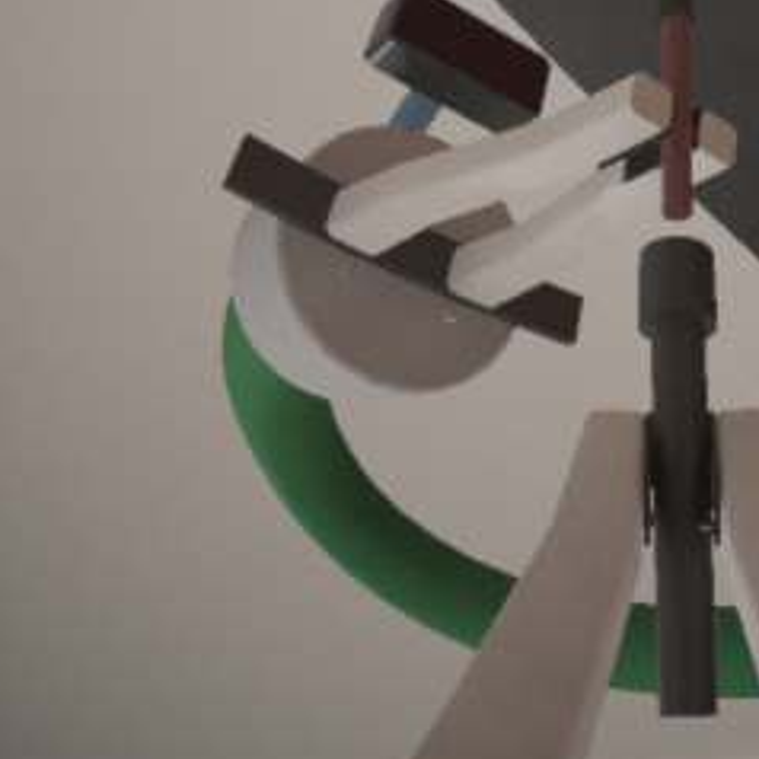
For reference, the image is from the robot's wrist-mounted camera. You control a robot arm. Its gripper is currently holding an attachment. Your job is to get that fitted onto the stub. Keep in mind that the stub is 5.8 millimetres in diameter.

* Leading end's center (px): (676, 255)
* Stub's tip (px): (677, 212)
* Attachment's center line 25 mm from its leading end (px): (679, 380)
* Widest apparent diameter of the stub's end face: 32 px
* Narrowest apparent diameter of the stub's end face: 18 px
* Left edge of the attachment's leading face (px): (638, 255)
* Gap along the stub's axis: 6.6 mm
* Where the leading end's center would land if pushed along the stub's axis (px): (676, 225)

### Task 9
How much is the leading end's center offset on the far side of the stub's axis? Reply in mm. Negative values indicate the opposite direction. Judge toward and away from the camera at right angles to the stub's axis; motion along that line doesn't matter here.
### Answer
4.2

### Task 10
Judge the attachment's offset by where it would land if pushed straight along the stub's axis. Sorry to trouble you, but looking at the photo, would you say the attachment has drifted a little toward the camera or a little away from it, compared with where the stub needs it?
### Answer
away

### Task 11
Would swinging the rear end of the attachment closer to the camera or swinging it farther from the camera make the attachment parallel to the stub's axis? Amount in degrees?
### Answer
2° farther

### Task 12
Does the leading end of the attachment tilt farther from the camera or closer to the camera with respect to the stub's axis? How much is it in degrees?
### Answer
2° farther
